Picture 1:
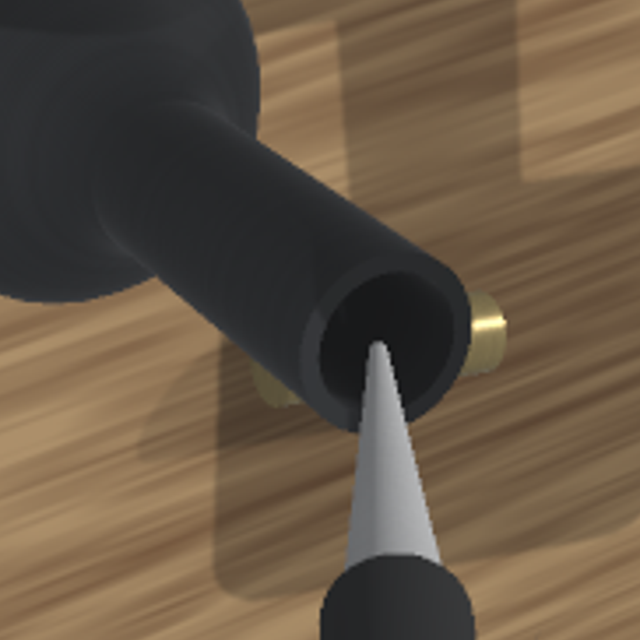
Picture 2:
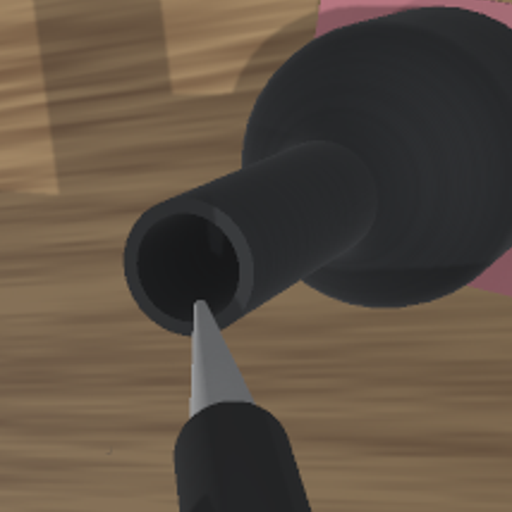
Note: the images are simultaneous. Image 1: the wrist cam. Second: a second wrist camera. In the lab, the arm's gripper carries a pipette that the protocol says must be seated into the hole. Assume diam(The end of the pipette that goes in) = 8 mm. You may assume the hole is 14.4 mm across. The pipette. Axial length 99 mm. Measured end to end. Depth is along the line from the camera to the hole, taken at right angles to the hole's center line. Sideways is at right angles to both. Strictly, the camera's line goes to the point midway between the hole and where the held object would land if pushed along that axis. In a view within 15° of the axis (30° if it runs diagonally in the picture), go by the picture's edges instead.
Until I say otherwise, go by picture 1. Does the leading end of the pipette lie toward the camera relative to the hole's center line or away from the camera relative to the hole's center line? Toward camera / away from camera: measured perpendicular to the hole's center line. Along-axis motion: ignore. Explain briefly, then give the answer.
Picture 1: tip at (378, 350), hole at (387, 344)
Picture 2: tip at (200, 306), hole at (187, 268)
Let g be the gap along the axis, d the offset away from picture 1's camera, and s the offset downward in picture 1
s ≈ 0.9 mm
In picture 1 it looks -0.3 mm out along the axis: 0.59 g + 0.81 d = -0.3
In picture 2 it looks 5.0 mm across the axis (down is positive): -0.94 d - 0.34 s = 5.0
Solving: g = 7.2 mm, d = -5.6 mm
So: toward
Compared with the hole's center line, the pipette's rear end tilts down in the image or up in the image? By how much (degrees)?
16° down
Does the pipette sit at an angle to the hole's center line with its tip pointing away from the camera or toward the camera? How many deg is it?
22° away
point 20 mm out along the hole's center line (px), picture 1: (495, 425)
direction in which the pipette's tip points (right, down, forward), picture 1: [0.05, -0.45, 0.89]
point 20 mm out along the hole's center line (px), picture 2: (118, 303)
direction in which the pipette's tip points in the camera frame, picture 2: [0.00, -0.27, 0.96]
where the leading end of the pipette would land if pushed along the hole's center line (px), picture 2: (222, 293)
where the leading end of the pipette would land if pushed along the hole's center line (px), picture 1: (342, 323)
